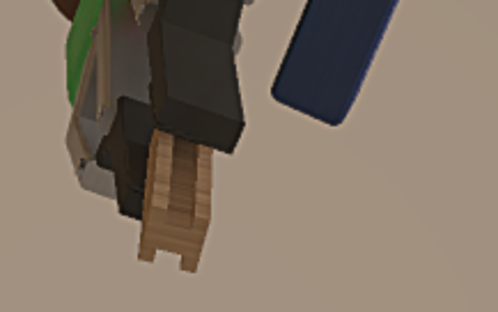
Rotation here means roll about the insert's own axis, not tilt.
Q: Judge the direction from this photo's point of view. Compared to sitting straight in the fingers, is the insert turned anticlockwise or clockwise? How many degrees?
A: Anticlockwise, 7.1 deg

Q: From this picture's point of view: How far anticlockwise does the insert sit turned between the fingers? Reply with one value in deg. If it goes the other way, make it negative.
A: 7.1
